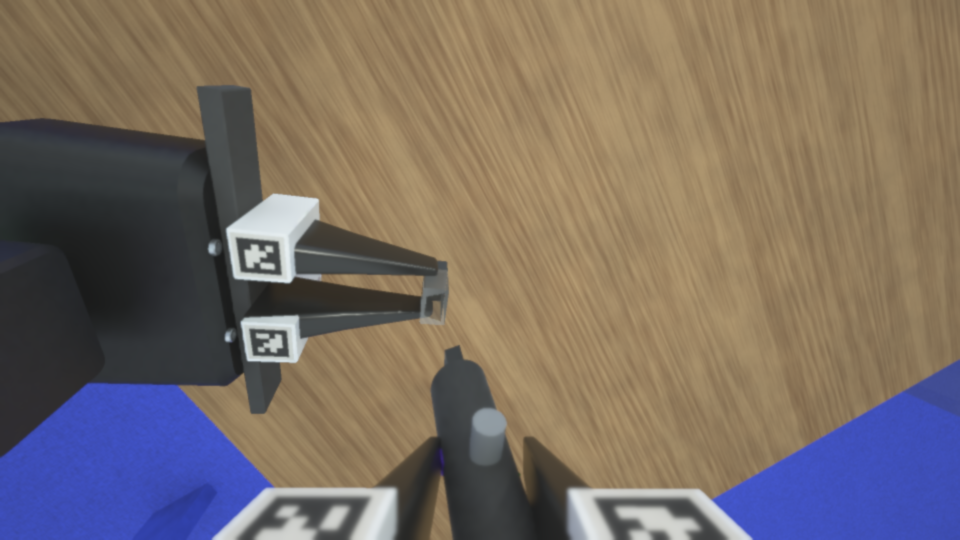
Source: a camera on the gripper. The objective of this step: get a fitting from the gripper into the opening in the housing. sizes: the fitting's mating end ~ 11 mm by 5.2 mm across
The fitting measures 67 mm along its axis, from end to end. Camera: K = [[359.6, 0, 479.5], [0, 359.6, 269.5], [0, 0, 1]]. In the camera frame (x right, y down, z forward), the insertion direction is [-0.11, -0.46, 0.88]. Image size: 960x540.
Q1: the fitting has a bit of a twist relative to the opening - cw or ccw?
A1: ccw
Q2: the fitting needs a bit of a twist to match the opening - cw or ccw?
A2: cw
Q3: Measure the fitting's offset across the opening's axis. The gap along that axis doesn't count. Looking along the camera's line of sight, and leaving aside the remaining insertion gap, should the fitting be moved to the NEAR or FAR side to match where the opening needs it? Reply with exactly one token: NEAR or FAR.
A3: NEAR
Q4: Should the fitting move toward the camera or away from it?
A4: toward
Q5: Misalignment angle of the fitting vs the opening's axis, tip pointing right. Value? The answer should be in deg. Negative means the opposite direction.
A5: -7
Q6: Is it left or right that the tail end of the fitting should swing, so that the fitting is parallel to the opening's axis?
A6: left
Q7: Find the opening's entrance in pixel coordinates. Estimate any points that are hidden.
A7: [434, 307]
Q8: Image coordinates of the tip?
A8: [451, 357]
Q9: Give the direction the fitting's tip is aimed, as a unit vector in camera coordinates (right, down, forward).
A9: [-0.23, -0.44, 0.87]
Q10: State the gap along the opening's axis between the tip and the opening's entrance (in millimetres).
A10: 12.9 mm
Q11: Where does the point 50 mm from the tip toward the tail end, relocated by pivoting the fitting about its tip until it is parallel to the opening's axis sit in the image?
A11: [459, 501]
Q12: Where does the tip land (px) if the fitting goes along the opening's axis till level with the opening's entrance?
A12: [450, 334]
